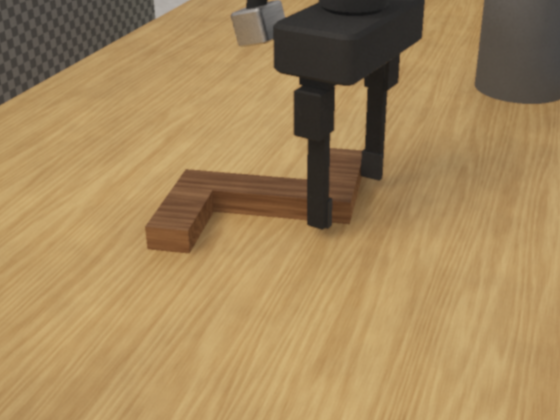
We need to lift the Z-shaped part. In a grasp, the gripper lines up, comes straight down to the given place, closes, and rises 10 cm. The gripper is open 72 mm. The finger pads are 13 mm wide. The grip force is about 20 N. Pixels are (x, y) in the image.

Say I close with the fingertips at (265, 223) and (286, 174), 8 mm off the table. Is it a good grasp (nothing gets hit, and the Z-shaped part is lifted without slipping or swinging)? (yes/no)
yes
